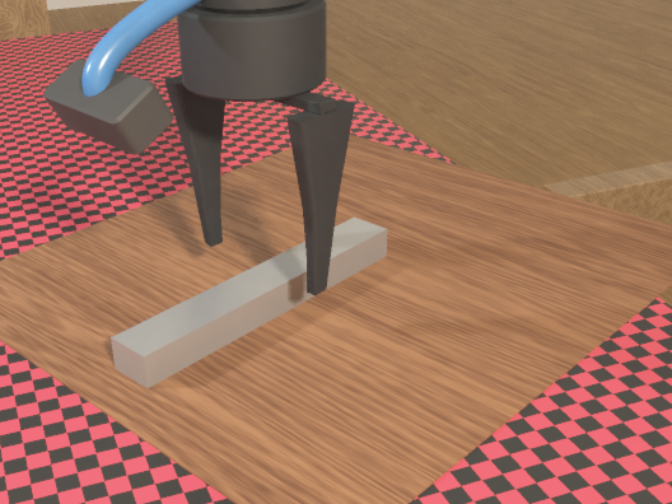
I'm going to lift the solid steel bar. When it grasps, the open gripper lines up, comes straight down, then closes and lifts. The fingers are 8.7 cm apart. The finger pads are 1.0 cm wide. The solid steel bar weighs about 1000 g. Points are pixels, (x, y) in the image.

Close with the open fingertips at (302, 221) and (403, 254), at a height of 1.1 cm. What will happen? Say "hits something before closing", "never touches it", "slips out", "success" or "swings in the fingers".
swings in the fingers
